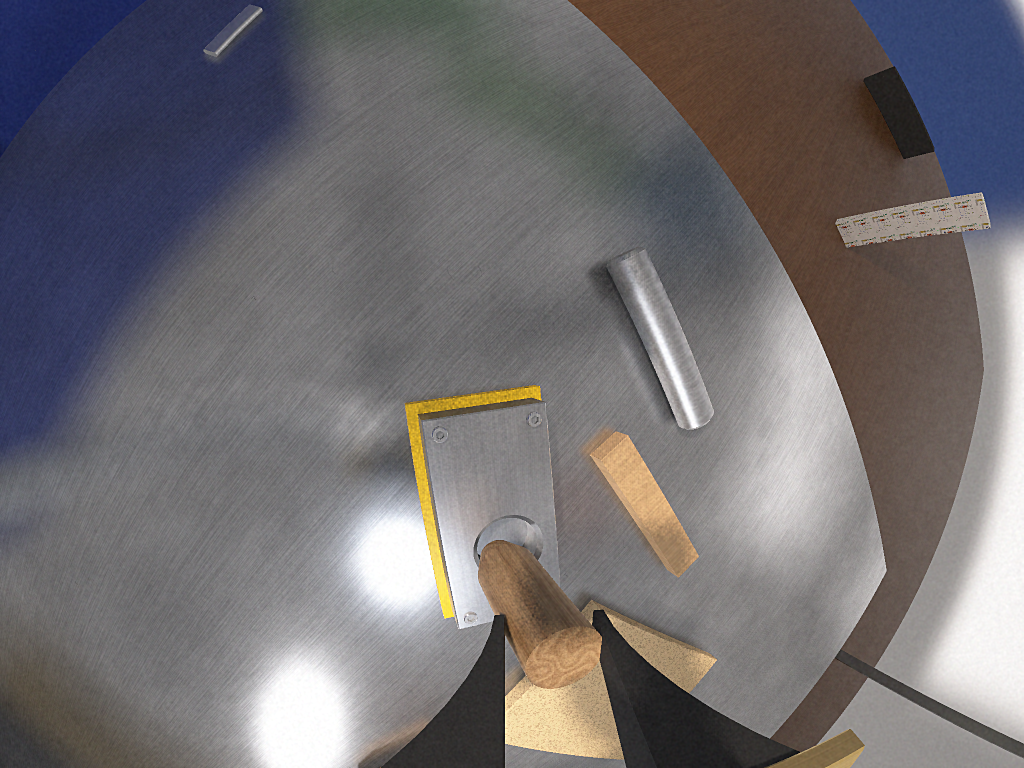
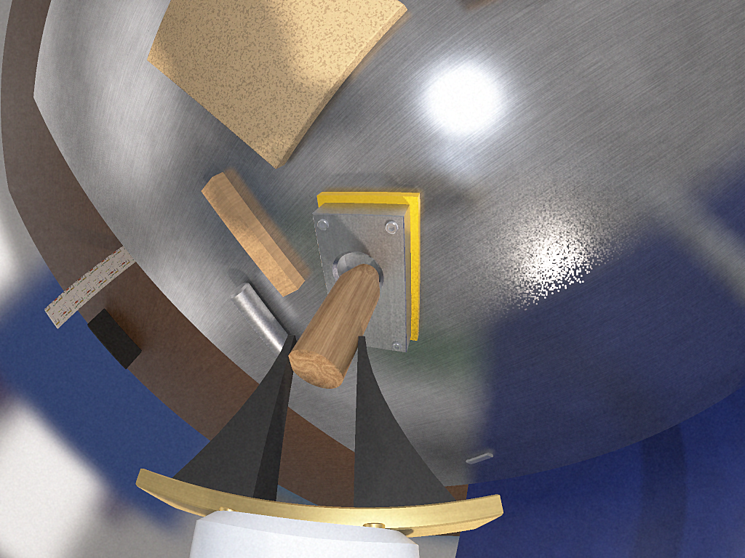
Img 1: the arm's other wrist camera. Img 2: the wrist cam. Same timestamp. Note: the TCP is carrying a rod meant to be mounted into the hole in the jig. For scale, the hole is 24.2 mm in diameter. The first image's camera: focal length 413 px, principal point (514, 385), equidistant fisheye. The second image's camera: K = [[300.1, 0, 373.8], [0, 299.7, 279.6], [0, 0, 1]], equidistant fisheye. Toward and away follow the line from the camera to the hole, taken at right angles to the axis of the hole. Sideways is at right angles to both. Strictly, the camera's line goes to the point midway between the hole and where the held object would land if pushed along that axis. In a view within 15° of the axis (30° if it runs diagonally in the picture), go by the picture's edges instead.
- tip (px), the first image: (497, 555)
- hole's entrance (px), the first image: (509, 548)
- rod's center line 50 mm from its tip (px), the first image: (548, 633)
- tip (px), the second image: (366, 275)
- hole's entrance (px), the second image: (357, 274)
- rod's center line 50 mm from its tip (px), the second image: (327, 346)
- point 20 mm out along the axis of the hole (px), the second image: (343, 298)
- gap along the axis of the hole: 1 mm
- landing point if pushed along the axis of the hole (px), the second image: (366, 273)
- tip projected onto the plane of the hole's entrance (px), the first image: (496, 553)

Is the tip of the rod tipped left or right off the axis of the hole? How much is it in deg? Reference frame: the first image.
0°

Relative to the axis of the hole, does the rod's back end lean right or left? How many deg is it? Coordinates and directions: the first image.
0°

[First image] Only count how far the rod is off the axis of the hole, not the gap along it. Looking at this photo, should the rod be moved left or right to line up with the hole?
It should be moved right.

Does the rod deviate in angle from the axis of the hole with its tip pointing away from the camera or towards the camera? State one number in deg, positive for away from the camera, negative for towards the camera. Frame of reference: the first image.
0
